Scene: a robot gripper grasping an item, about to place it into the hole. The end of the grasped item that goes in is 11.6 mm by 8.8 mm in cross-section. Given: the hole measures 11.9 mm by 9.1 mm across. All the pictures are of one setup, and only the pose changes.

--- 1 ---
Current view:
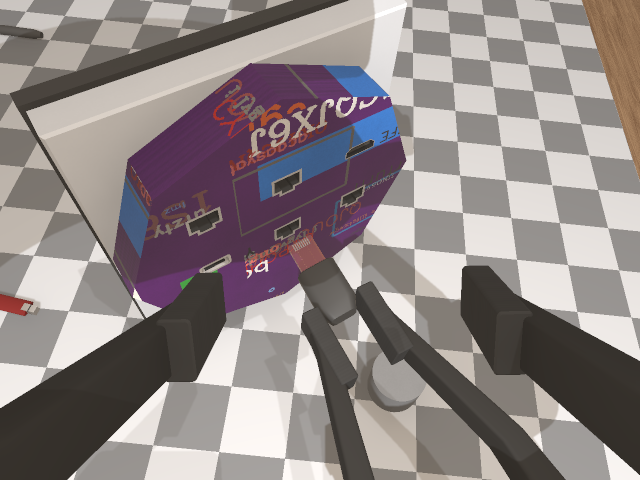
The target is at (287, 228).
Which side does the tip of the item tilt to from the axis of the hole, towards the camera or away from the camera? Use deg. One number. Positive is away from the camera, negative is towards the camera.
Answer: 0

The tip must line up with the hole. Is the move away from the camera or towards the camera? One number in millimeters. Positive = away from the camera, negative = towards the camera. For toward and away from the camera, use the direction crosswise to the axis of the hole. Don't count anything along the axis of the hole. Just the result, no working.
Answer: 1.4

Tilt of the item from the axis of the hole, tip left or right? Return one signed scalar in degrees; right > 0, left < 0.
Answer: 5

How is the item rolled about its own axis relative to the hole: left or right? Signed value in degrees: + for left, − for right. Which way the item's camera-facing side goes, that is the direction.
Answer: 12
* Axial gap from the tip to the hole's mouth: 10.5 mm

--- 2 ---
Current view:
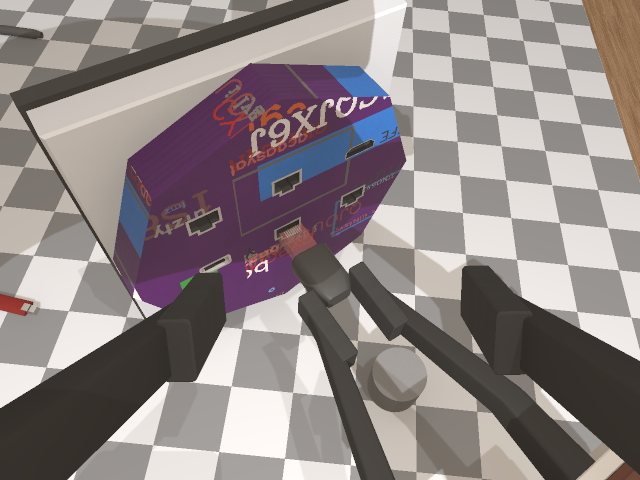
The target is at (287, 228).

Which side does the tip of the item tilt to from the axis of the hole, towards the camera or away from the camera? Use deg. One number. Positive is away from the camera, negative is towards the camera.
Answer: 0

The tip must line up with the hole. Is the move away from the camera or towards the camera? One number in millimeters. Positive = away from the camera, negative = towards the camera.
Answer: 0.0

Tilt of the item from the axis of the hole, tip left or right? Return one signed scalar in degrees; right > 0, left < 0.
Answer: 0

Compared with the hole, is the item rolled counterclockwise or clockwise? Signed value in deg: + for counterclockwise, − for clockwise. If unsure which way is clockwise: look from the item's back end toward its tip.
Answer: 0

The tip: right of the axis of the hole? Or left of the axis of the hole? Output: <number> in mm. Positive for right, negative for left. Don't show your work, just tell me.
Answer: 0.0
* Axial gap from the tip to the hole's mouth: 2.1 mm

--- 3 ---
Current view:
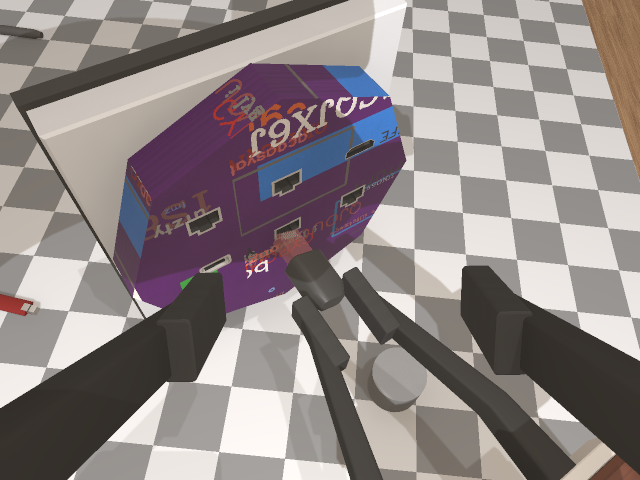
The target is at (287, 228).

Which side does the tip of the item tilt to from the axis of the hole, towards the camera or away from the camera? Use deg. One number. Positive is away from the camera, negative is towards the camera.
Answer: -2

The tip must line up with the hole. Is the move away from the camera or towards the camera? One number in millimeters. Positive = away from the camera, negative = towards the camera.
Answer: -3.1

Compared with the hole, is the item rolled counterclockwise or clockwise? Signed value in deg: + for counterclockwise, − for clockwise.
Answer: -21

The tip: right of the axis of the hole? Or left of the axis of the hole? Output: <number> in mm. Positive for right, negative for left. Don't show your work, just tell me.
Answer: -3.0
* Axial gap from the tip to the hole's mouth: 0.4 mm

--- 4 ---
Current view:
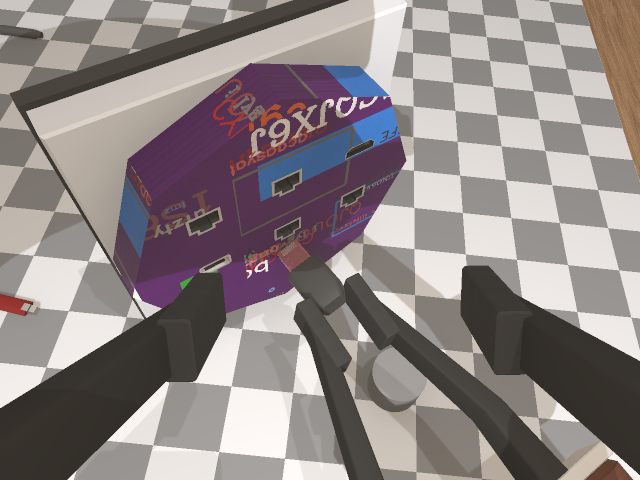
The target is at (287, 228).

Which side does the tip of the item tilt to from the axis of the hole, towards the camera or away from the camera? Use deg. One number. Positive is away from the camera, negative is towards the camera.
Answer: 10

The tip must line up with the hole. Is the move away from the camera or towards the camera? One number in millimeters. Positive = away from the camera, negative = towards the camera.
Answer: -15.6

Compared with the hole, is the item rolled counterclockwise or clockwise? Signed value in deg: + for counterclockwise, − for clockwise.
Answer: 14

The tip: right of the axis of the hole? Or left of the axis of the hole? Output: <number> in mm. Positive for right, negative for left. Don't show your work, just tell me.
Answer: -5.6
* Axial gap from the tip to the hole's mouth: 0.9 mm

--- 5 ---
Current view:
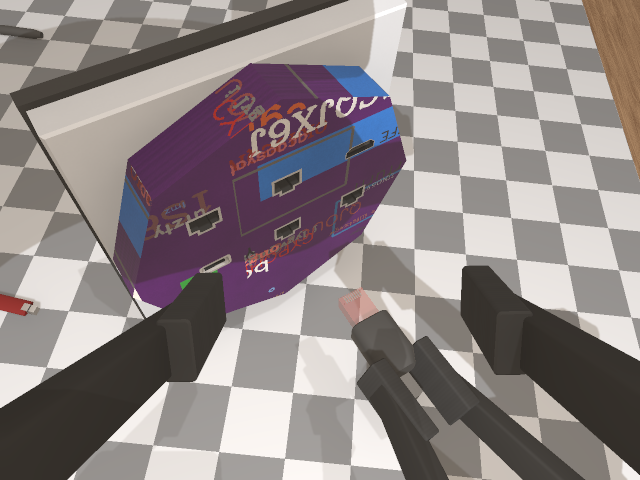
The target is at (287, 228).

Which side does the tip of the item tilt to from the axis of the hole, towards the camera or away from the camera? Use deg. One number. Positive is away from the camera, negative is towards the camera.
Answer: 6

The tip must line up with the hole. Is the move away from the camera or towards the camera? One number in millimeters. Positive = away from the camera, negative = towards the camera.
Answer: -4.4

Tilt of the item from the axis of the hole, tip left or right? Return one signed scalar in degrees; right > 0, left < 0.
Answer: 2

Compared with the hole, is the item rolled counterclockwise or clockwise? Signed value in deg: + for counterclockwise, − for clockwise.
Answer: 2

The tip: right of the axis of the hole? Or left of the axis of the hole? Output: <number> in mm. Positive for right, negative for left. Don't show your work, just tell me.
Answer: 4.0
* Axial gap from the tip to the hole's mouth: 42.3 mm

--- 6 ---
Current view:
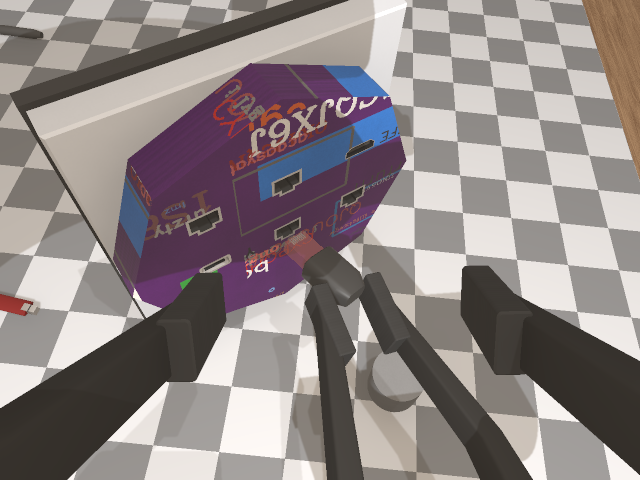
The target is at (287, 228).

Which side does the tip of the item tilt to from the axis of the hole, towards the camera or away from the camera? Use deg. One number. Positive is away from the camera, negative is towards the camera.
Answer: -3

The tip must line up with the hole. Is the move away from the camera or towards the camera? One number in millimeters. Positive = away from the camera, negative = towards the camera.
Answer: -4.0

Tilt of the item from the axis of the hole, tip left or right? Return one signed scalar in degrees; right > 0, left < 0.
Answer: -11

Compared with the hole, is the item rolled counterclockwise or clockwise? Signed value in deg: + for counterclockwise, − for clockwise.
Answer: -12
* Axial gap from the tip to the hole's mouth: 4.3 mm

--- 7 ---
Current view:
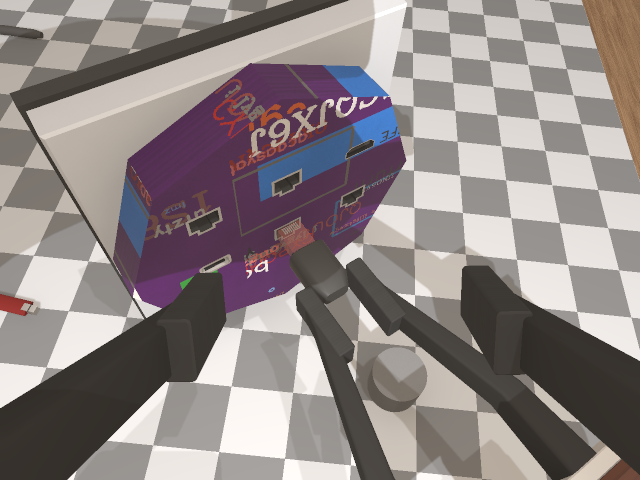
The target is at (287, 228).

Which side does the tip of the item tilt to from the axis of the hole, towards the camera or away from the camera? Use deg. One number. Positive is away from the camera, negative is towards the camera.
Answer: 0

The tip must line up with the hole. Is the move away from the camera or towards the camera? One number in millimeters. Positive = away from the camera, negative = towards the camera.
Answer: 0.0

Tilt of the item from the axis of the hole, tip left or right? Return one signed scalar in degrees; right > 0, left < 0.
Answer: 0

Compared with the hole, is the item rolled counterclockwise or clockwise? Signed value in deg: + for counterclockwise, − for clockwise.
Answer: 0

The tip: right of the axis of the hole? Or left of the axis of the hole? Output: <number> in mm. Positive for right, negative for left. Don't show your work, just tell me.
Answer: 0.1
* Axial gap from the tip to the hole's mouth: 0.2 mm

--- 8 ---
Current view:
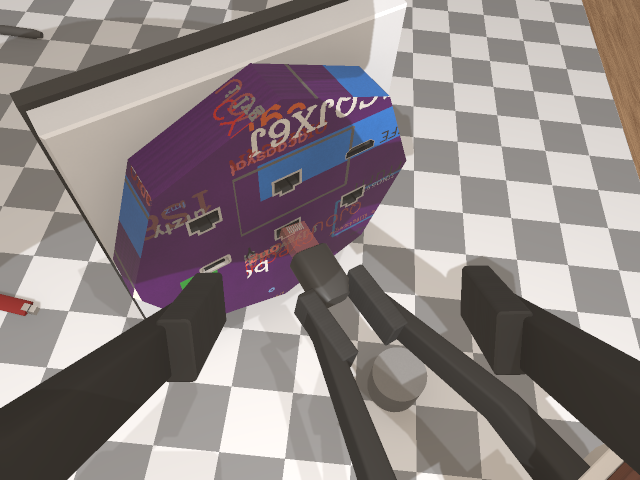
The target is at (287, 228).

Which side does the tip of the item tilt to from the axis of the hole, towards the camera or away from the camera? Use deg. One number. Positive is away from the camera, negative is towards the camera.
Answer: -3

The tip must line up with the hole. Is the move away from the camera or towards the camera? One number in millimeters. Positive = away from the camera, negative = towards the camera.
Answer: 4.0

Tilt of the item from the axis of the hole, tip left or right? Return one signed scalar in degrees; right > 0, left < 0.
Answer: 4

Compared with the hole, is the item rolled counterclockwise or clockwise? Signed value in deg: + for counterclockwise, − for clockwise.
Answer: -9

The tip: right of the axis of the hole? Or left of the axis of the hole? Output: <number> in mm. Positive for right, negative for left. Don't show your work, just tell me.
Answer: 1.4
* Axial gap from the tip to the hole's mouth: 3.1 mm
